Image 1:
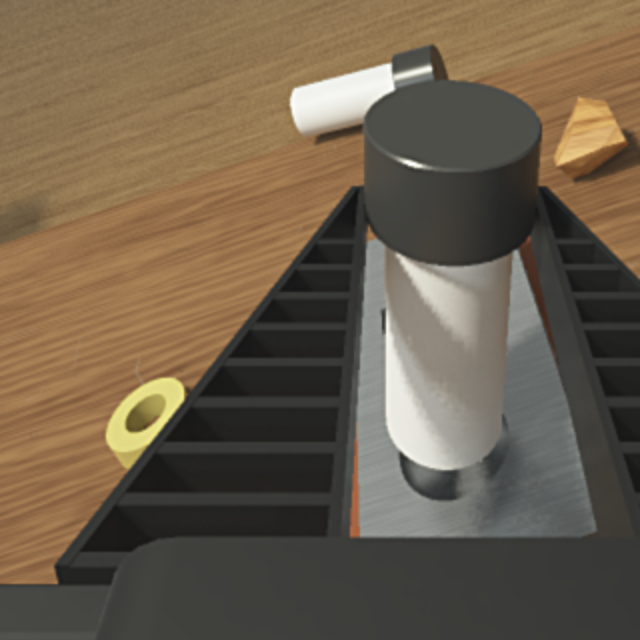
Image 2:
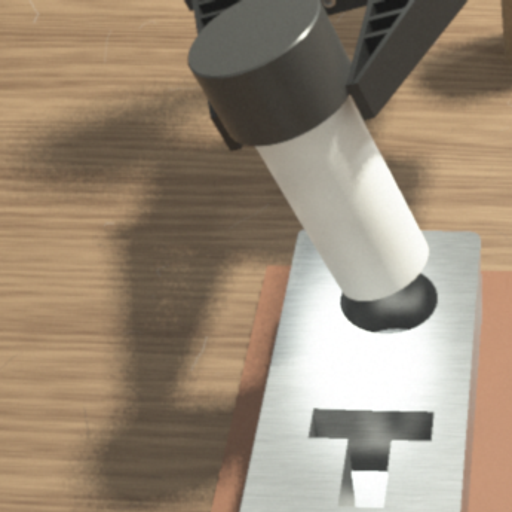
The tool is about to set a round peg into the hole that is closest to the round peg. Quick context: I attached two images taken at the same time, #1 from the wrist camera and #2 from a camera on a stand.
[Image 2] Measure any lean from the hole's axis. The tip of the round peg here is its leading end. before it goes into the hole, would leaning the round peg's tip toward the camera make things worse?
yes
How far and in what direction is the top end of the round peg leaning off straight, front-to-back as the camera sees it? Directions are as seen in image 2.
3.7° away from the camera
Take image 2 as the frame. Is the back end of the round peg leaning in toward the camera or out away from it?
away
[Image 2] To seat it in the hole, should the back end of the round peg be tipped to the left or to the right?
right
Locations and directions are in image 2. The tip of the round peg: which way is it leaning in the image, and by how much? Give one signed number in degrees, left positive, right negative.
-19.1°
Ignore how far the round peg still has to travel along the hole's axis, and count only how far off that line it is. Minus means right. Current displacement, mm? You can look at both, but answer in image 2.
1 mm
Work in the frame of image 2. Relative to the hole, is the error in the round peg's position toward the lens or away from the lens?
Away from the lens
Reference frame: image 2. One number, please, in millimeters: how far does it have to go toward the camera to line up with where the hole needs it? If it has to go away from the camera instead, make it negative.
+2 mm
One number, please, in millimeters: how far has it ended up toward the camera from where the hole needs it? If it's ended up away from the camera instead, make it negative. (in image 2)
-2 mm
